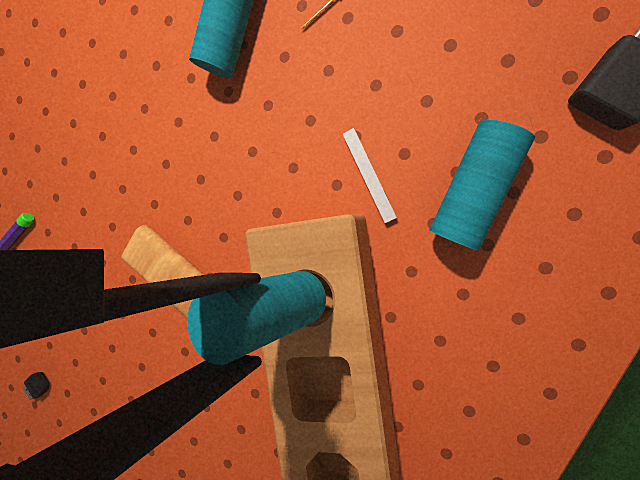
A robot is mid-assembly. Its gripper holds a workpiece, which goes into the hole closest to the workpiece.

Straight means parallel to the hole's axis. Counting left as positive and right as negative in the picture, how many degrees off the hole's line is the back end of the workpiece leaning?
11°
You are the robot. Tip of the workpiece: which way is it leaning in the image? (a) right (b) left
a
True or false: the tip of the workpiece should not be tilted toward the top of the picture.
False
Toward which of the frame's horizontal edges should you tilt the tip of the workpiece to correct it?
Toward the top edge
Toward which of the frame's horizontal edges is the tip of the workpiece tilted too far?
Toward the bottom edge
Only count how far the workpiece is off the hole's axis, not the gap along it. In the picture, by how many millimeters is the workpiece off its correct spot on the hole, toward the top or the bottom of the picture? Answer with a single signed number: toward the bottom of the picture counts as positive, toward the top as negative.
-2.4 mm
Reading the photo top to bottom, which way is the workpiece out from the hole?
Toward the top
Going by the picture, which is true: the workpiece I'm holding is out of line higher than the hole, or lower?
higher
